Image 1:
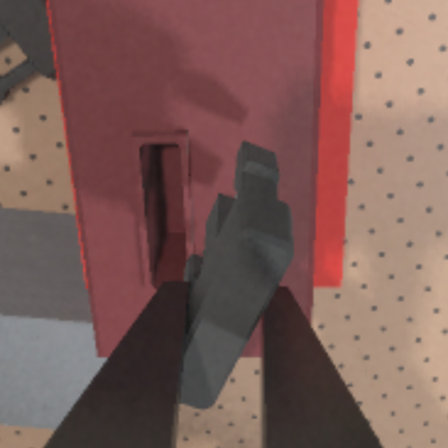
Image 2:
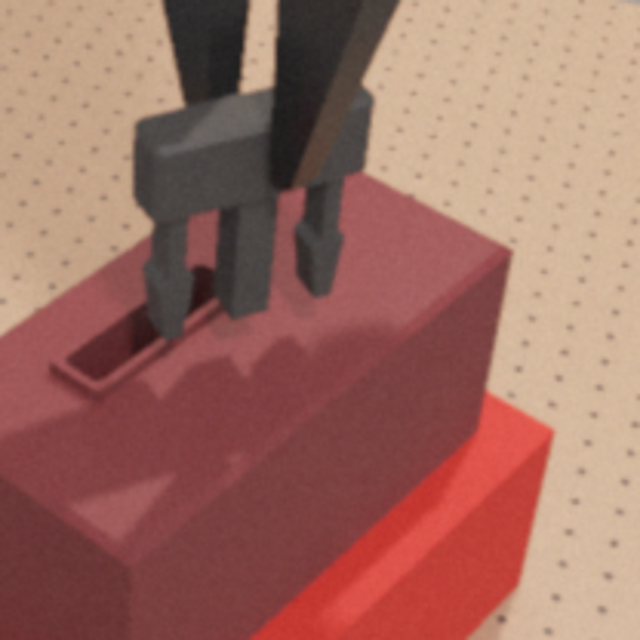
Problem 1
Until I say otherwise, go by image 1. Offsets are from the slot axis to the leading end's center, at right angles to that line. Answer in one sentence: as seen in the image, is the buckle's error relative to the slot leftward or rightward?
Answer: Its error is rightward.

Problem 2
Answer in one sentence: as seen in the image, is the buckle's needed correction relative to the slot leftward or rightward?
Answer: Its needed correction is leftward.

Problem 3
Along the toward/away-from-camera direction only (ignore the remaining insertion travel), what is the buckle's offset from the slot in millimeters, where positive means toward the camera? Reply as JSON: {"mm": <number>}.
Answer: {"mm": 8.7}

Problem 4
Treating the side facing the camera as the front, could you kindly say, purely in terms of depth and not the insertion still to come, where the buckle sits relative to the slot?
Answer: In front of it

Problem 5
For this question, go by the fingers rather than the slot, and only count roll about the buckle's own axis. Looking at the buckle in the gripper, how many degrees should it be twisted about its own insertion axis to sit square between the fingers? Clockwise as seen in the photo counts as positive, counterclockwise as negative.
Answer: -20°

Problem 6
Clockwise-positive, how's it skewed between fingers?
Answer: +20°

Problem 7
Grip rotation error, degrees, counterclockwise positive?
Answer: -20°

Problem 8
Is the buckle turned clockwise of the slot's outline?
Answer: Yes.

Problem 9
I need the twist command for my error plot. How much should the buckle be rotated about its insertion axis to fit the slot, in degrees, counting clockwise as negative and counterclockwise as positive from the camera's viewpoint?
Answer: 24°

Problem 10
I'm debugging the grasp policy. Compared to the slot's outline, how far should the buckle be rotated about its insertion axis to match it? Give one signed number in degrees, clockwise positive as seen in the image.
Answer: -24°
